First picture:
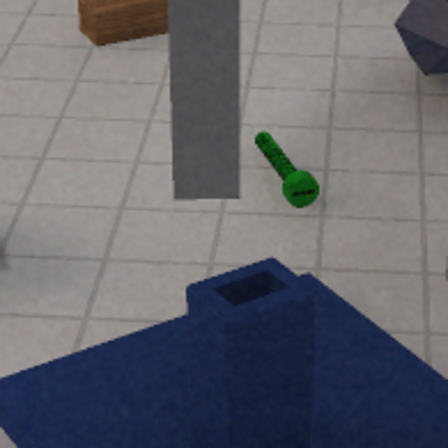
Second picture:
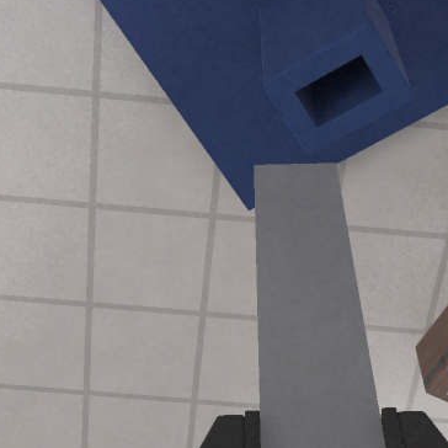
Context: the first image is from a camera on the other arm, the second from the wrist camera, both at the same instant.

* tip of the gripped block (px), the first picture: (206, 190)
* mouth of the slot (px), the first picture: (251, 287)
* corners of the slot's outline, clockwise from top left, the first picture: (212, 288), (267, 270), (289, 287), (233, 306)
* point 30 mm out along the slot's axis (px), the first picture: (251, 171)
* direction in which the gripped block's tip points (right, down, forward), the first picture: [-0.02, 0.87, 0.50]
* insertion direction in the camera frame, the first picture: [-0.02, 0.86, 0.51]
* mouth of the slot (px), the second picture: (338, 91)
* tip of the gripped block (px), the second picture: (295, 184)
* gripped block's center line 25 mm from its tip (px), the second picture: (302, 261)
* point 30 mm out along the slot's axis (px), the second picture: (352, 162)
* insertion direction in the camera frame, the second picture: [0.00, -0.51, 0.86]
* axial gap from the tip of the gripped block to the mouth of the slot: 28 mm
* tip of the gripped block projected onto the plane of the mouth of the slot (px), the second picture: (288, 116)
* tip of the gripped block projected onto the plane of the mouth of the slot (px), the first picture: (208, 300)
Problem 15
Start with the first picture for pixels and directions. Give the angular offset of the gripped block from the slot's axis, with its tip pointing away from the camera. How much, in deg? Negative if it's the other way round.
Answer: 0
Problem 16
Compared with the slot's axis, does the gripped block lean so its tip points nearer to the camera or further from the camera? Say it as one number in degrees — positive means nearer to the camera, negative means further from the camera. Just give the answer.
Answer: 0
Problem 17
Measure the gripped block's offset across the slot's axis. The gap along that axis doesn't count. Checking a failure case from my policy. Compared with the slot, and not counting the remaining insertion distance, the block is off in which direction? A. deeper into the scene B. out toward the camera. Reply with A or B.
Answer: B
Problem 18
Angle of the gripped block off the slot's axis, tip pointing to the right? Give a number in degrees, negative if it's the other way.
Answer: 0
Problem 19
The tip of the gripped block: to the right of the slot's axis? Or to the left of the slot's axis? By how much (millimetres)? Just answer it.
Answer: 10 mm left
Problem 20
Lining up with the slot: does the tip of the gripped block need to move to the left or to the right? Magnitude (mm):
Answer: 10 mm right
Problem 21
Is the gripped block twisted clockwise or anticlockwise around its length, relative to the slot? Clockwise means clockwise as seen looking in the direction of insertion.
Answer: clockwise
